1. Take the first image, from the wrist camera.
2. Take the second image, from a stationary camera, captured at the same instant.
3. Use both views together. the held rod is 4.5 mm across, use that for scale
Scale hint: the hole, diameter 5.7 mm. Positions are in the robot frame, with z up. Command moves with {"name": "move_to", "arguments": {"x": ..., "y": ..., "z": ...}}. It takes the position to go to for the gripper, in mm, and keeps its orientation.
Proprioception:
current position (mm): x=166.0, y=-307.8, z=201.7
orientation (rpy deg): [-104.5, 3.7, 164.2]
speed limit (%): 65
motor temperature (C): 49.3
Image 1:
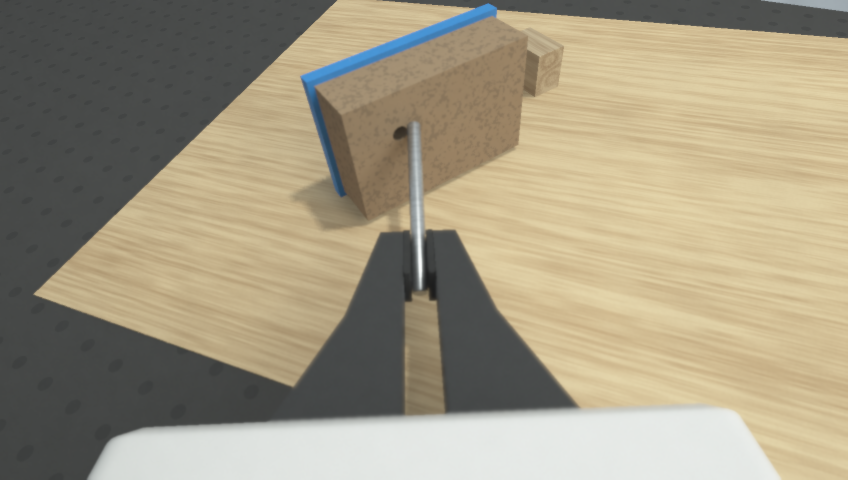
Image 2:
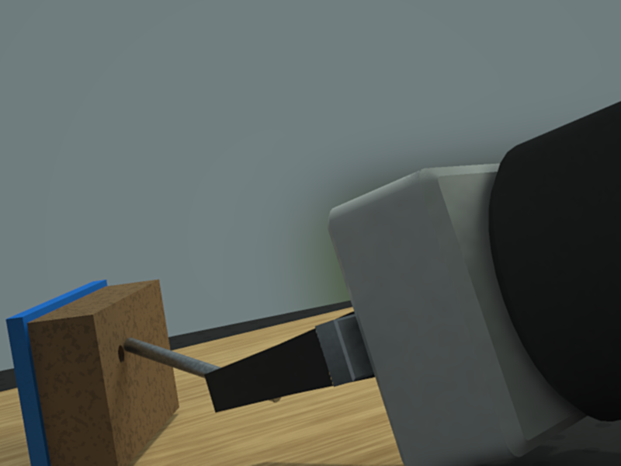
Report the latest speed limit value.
65%

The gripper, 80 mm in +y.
{"name": "move_to", "arguments": {"x": 166.0, "y": -227.8, "z": 201.7}}
